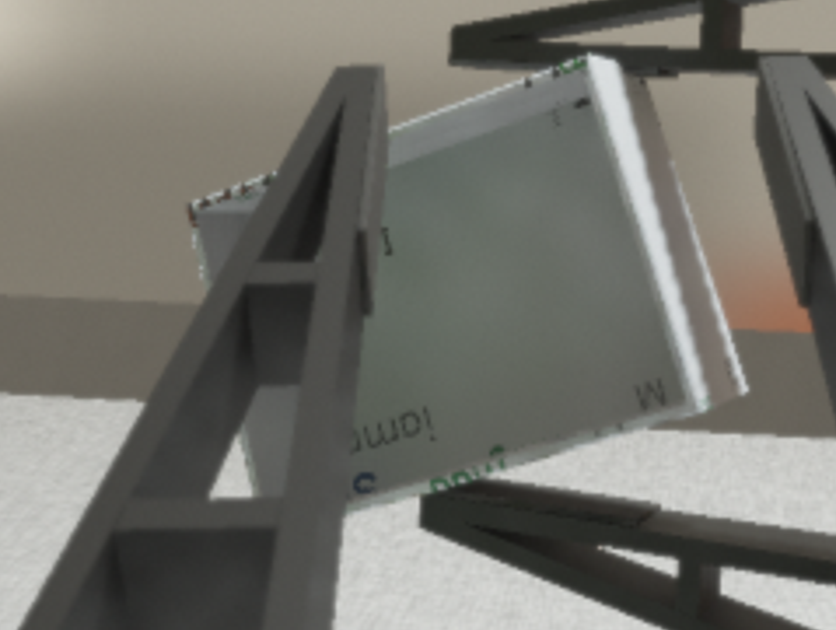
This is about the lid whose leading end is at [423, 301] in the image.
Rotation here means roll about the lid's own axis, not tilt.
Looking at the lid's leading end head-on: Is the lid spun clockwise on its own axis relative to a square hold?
No
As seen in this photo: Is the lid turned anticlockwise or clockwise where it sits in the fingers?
Anticlockwise
